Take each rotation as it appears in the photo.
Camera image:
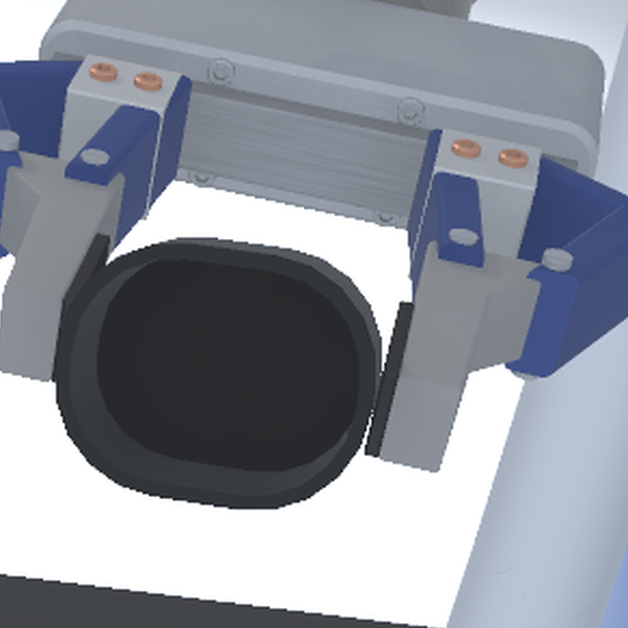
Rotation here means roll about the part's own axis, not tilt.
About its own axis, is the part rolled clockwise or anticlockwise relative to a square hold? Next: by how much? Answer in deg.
4 deg anticlockwise
